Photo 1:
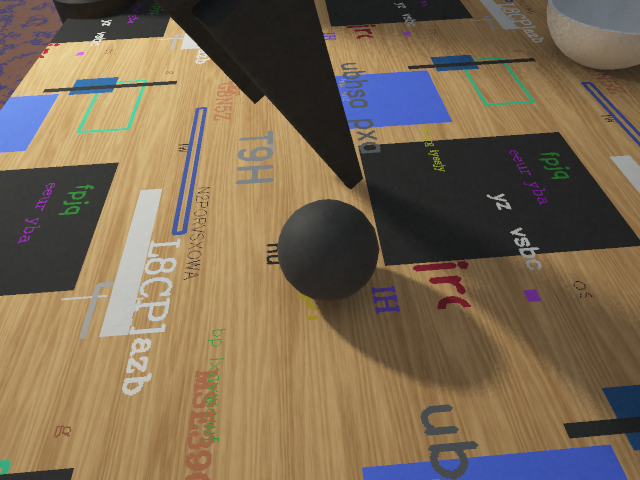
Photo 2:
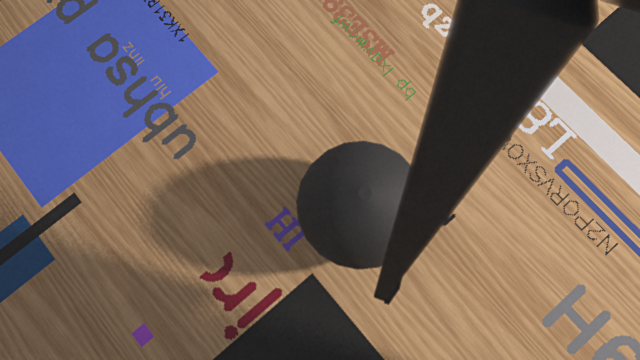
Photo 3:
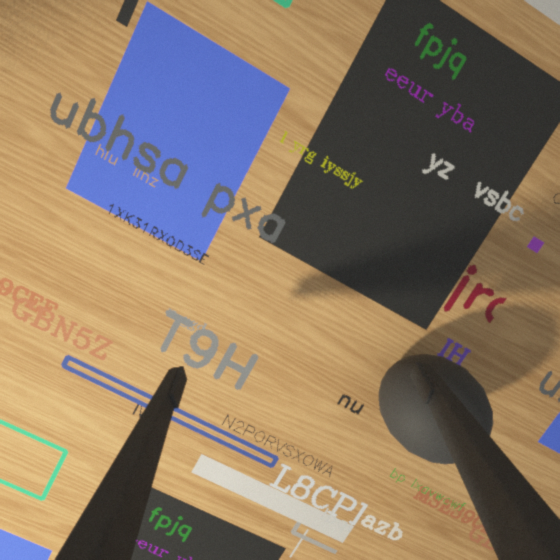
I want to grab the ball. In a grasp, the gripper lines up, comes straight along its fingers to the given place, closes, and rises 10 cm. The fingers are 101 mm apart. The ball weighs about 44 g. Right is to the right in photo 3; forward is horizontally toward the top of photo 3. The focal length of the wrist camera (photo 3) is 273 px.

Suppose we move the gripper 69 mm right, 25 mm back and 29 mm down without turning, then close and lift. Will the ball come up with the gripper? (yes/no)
yes
